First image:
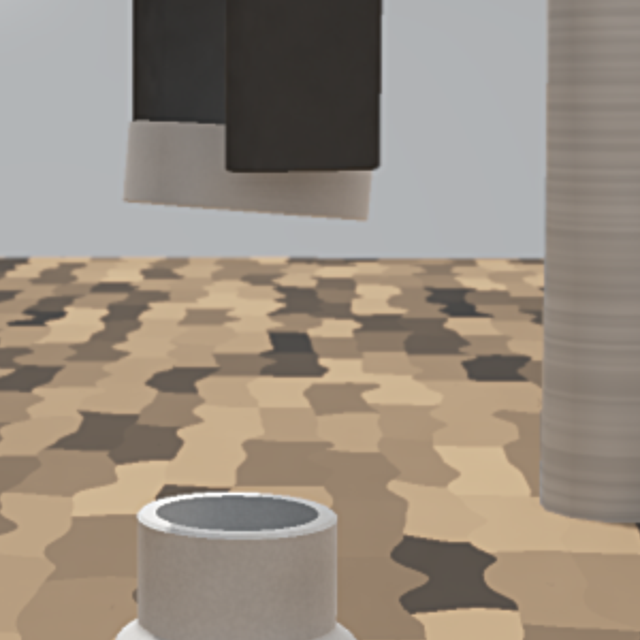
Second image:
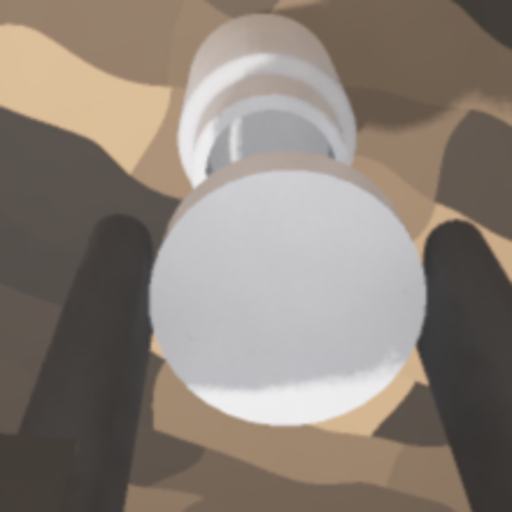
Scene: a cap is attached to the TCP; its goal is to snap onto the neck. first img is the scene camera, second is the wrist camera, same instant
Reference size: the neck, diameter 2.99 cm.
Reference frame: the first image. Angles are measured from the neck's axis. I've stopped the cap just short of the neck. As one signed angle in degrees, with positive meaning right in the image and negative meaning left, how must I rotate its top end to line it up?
-5°

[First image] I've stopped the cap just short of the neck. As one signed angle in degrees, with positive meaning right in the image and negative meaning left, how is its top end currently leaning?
5°

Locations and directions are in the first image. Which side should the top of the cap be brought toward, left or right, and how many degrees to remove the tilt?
Left, 5°

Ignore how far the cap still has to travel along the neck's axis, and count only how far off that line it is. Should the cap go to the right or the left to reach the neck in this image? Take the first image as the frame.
The left

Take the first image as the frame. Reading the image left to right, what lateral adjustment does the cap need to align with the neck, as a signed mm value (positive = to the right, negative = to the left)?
-0.9 mm

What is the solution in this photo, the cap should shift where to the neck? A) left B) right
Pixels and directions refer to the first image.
A

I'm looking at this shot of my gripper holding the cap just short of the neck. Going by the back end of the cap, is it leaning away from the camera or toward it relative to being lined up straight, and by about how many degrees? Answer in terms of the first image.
Away from the camera, 3°

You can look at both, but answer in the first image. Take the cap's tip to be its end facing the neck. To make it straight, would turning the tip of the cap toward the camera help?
No

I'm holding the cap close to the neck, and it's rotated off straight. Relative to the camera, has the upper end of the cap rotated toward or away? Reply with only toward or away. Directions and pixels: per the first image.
away
